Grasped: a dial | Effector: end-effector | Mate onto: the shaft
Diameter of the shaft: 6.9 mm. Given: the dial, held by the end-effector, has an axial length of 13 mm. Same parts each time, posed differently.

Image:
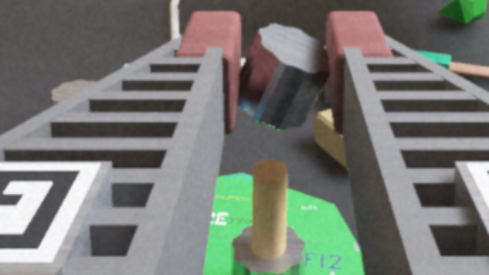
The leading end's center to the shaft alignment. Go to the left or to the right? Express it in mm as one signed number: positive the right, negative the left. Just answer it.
0.4
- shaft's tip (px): (270, 169)
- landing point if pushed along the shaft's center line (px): (268, 161)
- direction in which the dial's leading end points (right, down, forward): [-0.39, 0.84, 0.37]

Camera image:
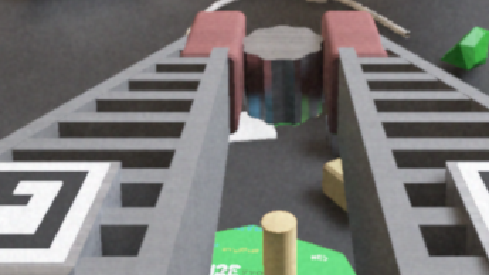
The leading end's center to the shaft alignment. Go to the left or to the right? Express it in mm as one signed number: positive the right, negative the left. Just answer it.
-1.2
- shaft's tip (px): (278, 221)
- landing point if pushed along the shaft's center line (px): (285, 224)
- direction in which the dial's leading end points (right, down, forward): [0.03, 0.94, 0.34]

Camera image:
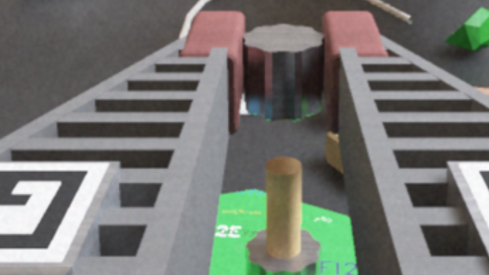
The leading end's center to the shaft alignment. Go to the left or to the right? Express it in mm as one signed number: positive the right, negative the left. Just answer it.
0.0
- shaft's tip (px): (283, 165)
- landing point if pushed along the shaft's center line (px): (283, 165)
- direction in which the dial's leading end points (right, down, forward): [0.00, 0.97, 0.26]

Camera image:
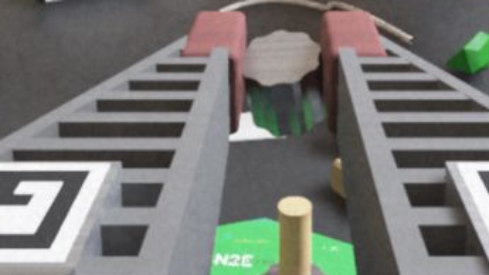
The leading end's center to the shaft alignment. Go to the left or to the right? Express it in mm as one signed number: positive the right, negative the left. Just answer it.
1.2
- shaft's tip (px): (294, 205)
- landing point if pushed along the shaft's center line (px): (289, 215)
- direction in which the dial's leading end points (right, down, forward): [0.13, 0.82, 0.56]

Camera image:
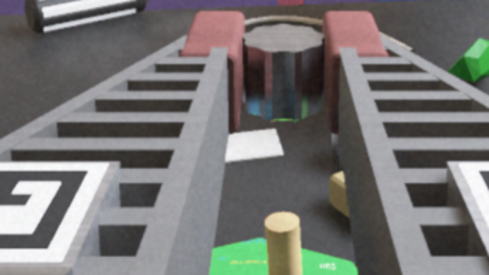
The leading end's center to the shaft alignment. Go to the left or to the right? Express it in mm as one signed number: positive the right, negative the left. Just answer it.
-1.6
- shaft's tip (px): (281, 221)
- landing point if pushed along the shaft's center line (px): (290, 228)
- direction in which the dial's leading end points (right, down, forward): [0.00, 0.97, 0.26]

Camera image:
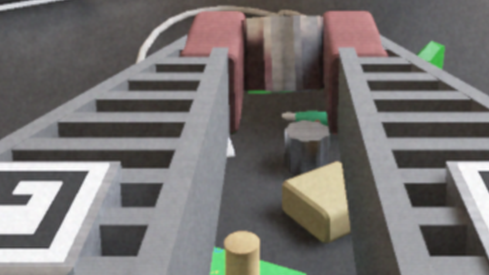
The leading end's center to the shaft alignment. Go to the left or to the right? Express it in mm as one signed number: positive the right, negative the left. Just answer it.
-8.0
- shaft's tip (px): (242, 242)
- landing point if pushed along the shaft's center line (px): (282, 243)
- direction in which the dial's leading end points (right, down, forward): [0.03, 0.99, -0.10]
